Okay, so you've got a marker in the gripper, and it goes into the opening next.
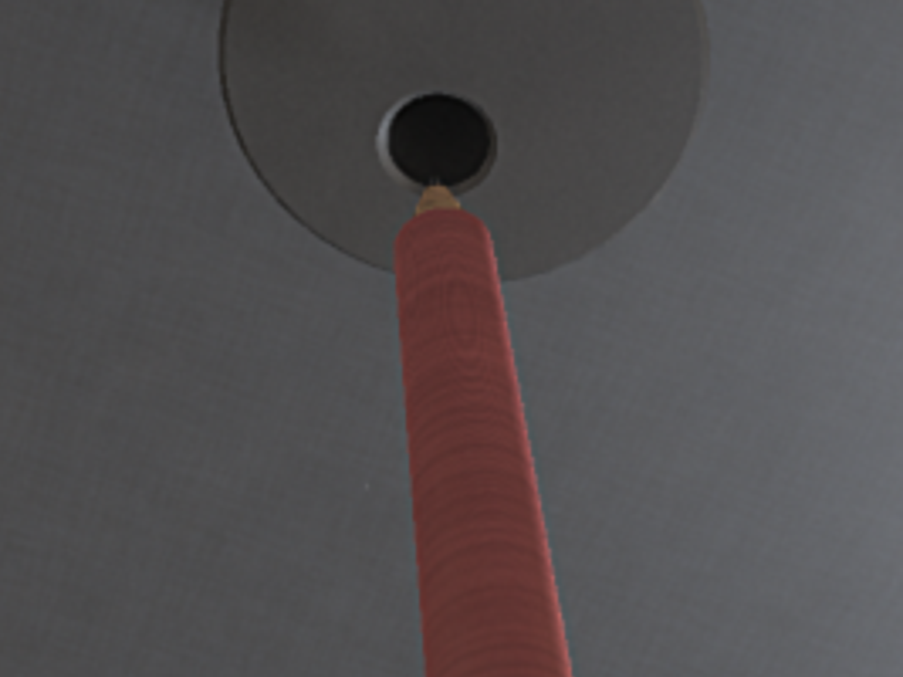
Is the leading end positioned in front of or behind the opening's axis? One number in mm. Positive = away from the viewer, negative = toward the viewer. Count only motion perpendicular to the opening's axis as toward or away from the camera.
0
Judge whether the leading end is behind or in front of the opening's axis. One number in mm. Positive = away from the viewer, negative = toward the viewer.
0
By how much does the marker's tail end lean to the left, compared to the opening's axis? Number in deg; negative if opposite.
-9
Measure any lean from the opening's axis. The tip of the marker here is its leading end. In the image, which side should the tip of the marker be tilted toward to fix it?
Right
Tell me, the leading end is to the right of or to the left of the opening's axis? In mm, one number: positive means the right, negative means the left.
0
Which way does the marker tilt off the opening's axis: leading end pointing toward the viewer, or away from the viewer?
toward
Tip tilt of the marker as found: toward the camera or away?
As found, the tip is tilted 6° toward the camera.
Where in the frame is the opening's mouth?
(437, 144)
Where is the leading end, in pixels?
(433, 181)
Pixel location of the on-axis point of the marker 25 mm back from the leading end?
(449, 303)
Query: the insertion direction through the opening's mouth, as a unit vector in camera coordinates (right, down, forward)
[0.00, -0.34, 0.94]
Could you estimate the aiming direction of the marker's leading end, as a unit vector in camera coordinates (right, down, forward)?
[-0.14, -0.45, 0.88]
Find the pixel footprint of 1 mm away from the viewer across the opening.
6.5
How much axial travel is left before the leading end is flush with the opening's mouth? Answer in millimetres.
11 mm
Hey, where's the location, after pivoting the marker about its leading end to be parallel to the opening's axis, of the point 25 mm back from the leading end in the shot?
(417, 281)
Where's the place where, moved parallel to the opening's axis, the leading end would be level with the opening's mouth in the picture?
(439, 145)
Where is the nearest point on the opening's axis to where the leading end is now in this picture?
(431, 179)
